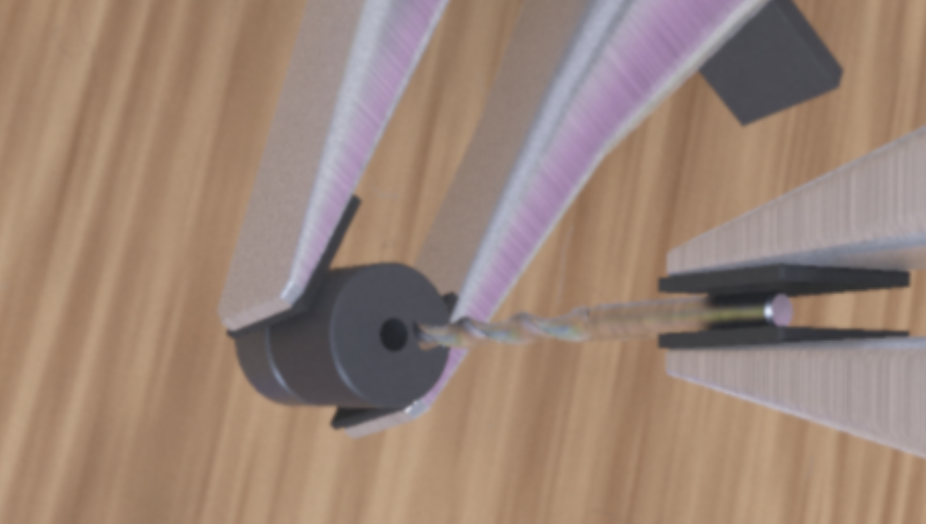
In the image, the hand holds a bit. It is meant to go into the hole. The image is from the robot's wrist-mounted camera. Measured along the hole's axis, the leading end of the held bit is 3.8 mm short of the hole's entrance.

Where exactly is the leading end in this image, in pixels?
[420, 335]
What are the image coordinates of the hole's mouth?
[394, 334]
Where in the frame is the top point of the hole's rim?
[393, 317]
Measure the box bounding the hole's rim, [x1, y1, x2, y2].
[379, 317, 408, 351]
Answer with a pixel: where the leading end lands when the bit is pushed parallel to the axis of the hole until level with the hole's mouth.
[402, 336]
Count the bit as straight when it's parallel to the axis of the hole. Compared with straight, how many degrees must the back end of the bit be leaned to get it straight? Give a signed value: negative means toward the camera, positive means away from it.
-4°
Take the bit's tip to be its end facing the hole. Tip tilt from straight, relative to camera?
4° toward the camera.
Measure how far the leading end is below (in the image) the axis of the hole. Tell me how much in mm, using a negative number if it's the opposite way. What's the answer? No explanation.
0.2
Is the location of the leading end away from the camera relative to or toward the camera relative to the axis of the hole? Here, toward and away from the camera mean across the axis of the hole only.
Away
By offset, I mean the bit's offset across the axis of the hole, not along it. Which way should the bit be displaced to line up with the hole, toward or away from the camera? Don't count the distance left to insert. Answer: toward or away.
toward
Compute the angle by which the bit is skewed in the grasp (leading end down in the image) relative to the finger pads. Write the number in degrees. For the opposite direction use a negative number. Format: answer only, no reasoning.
1
